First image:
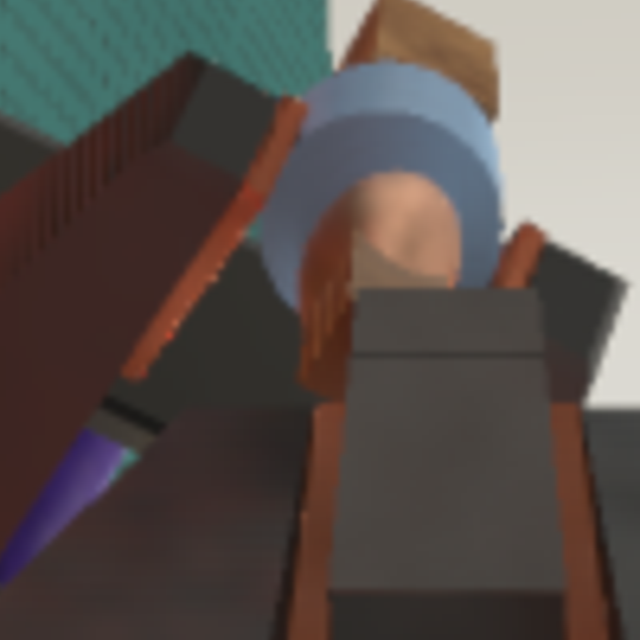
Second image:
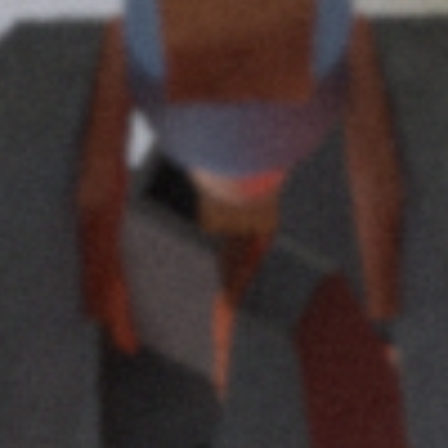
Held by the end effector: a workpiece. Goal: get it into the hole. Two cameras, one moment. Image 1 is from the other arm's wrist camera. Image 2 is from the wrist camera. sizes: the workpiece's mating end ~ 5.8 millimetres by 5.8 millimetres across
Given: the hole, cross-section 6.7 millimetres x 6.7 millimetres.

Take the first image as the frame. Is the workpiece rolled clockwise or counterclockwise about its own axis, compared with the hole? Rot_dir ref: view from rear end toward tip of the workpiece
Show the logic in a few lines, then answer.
Across its tip, its midline runs from (322, 340) to (420, 390)
Matched to the hole, that would run from (316, 365) to (427, 365)
So it's rolled about 29° counterclockwise
Answer: Counterclockwise
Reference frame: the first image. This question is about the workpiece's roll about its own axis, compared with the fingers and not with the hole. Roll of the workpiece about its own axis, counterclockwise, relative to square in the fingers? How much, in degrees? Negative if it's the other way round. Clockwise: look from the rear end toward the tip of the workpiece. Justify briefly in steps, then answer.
Across its tip, its midline runs from (322, 340) to (420, 390)
Square in the fingers, that would run from (322, 340) to (420, 390)
So it's rolled about 0°
Answer: 0
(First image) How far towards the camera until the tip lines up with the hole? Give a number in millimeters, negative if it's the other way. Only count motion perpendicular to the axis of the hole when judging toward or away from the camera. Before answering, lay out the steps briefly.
Tip at (371, 365), hole at (447, 374)
Gap along the axis ≈ 0.2 mm
Pushed straight in, it lands at (371, 366)
Its miss has a component of 4.7 px towards the camera
Scale that way ≈ 17.78 px/mm
Offset = 4.7 / 17.78 = 0.3 mm
Answer: -0.3
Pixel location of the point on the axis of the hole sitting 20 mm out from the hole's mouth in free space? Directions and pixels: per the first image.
(447, 254)
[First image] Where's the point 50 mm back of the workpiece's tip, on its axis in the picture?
(390, 113)
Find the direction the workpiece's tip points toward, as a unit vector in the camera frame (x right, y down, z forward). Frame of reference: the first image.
[0.00, 0.29, -0.96]
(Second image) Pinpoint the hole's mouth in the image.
(194, 180)
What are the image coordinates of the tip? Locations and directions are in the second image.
(240, 197)
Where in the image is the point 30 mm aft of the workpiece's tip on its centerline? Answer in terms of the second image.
(238, 35)
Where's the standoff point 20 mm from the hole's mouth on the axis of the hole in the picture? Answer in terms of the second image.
(187, 77)
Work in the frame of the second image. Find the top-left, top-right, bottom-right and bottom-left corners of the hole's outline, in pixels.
(178, 128), (250, 164), (210, 234), (137, 196)
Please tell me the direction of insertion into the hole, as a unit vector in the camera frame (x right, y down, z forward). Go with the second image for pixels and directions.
[0.01, 0.51, 0.86]
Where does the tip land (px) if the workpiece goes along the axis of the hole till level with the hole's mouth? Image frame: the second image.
(240, 198)
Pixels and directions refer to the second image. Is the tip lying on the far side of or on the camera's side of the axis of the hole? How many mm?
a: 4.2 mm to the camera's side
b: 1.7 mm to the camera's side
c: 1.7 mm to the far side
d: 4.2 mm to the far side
b
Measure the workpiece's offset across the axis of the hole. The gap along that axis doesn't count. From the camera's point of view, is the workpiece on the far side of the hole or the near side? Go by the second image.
The near side
